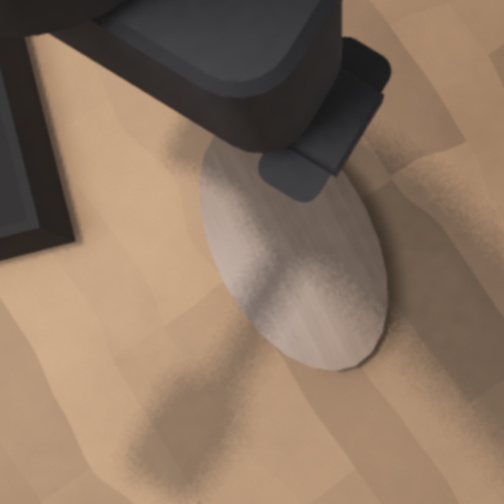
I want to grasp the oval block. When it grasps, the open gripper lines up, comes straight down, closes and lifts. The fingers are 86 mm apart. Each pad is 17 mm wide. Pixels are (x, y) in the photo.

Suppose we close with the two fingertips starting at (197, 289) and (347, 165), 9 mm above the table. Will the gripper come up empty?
No
